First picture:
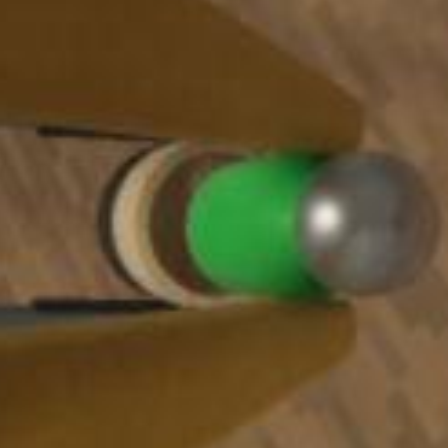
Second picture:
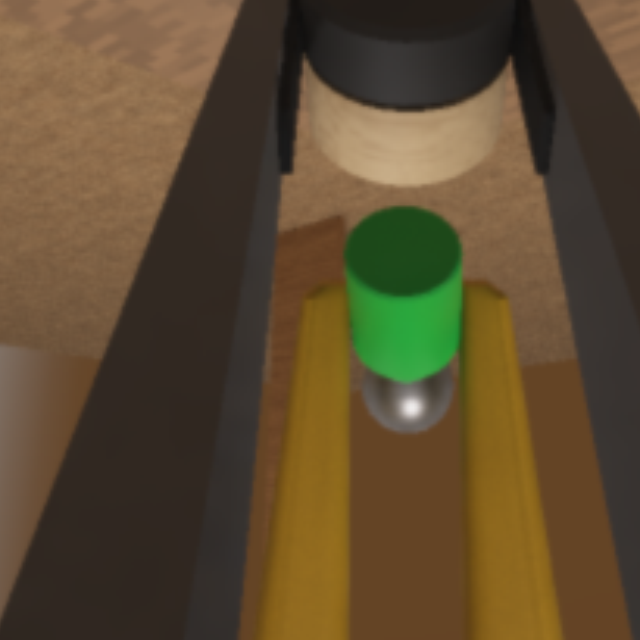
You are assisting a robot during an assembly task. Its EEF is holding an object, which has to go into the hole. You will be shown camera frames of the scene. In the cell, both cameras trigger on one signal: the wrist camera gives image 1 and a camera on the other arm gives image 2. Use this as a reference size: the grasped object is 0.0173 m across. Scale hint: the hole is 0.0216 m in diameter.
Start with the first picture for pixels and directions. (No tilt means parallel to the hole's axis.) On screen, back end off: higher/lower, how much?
Higher, 2°
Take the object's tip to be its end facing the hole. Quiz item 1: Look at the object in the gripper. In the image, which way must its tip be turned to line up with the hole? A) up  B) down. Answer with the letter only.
A
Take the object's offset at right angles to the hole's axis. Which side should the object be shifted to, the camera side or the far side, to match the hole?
The far side, 4.0 mm.
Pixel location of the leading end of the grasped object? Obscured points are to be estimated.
x=249, y=227
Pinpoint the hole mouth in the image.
x=219, y=224
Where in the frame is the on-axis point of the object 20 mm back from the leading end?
x=309, y=225
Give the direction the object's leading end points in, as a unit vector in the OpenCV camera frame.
[-0.37, 0.01, 0.93]
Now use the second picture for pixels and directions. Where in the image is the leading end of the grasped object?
x=403, y=249
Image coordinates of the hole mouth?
x=405, y=112
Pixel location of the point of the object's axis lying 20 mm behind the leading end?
x=405, y=329
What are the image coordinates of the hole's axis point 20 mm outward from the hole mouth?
x=402, y=211
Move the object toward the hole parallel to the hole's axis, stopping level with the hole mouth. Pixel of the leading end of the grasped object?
x=405, y=134
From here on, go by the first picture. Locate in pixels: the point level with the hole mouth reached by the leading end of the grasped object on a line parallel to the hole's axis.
x=193, y=224
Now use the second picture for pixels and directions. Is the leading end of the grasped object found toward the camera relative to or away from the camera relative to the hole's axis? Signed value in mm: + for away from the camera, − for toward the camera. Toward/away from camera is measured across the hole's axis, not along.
-4.0
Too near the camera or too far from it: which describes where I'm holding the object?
Too near the camera.
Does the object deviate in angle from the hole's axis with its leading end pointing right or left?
left
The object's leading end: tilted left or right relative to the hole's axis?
left
